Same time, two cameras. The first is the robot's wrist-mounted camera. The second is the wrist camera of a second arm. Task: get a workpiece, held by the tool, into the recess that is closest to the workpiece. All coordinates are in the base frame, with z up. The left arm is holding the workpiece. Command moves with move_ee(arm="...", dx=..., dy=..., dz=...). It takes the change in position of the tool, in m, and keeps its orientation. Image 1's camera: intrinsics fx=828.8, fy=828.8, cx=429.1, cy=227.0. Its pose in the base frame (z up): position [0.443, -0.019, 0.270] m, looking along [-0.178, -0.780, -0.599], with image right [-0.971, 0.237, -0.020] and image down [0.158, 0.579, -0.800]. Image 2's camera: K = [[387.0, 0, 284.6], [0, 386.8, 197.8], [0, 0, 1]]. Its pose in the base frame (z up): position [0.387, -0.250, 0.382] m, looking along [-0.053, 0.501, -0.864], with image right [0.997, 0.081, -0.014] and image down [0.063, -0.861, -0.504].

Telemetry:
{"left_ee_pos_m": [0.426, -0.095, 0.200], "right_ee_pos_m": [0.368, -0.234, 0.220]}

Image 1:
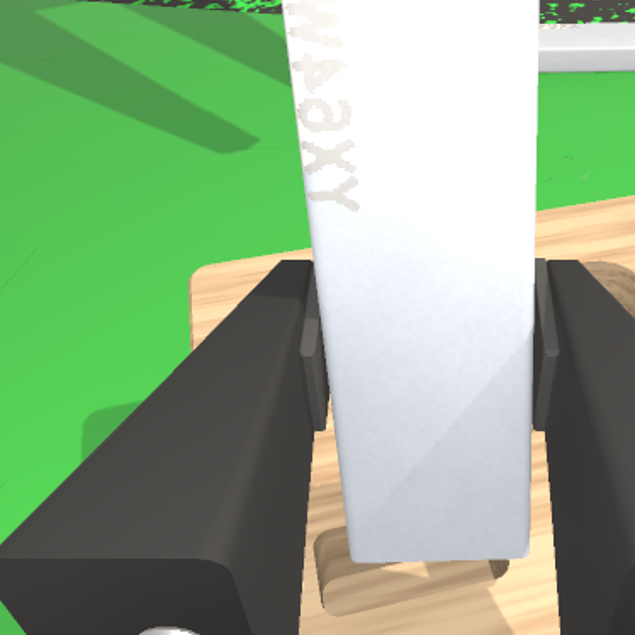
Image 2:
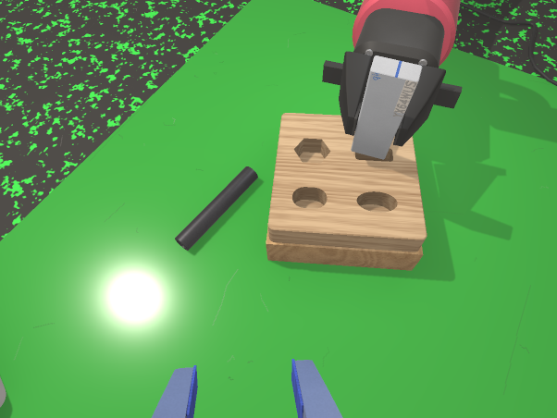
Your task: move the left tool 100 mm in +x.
move_ee(arm="left", dx=0.100, dy=0.000, dz=0.000)
